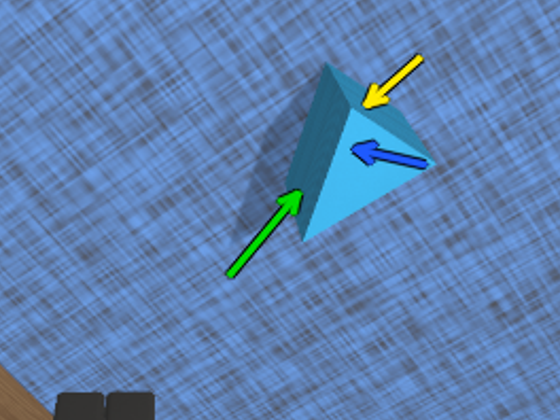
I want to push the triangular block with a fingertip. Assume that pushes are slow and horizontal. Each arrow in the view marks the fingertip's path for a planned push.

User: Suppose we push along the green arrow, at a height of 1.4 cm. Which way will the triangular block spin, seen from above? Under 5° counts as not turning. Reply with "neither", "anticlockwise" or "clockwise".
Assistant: neither
